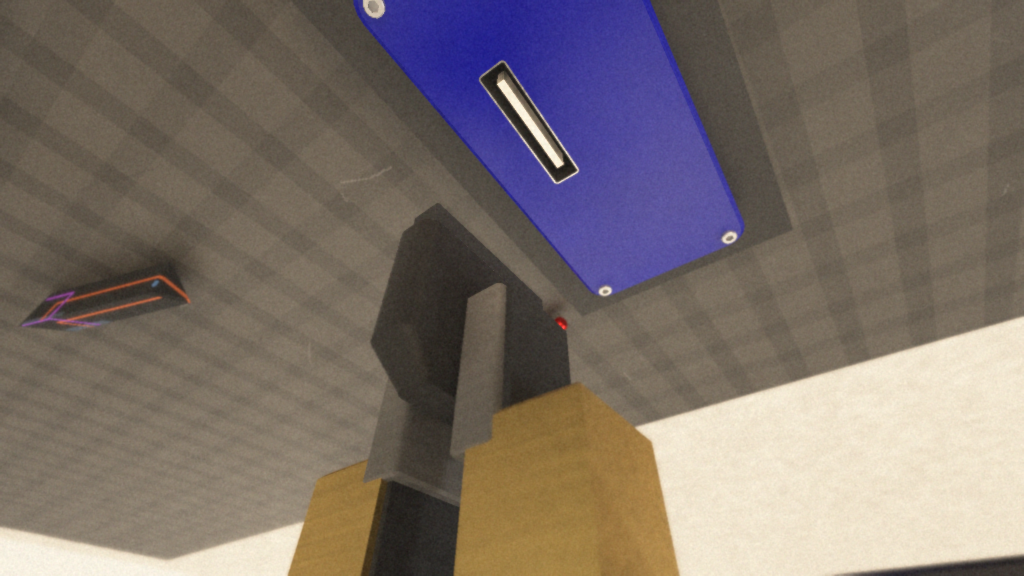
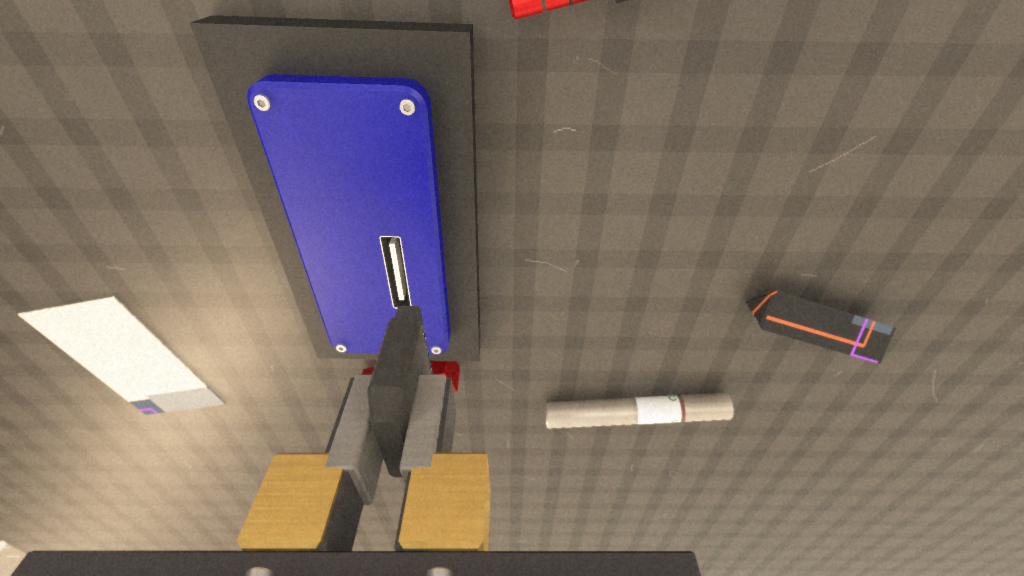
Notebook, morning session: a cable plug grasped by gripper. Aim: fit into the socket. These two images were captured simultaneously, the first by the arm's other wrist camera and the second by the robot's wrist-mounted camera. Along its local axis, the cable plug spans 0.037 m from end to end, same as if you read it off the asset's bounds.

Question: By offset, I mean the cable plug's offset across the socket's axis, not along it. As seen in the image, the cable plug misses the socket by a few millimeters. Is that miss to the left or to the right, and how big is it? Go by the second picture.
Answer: To the right, 13.3 mm
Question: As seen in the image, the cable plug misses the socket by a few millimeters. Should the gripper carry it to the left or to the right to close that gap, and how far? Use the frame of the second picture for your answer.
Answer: To the left, 13.3 mm
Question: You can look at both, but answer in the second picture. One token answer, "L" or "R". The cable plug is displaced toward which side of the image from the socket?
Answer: R
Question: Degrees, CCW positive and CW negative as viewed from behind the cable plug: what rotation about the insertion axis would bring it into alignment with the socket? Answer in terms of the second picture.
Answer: -2°
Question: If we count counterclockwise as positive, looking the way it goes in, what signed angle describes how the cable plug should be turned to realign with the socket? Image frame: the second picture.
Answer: -2°
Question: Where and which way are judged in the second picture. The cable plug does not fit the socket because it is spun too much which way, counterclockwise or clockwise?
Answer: counterclockwise
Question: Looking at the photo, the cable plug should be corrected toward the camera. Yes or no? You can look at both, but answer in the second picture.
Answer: No
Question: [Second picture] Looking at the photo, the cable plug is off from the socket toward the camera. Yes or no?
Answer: Yes
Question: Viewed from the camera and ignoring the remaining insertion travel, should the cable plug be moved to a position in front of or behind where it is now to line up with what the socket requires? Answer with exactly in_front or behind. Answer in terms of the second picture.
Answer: behind
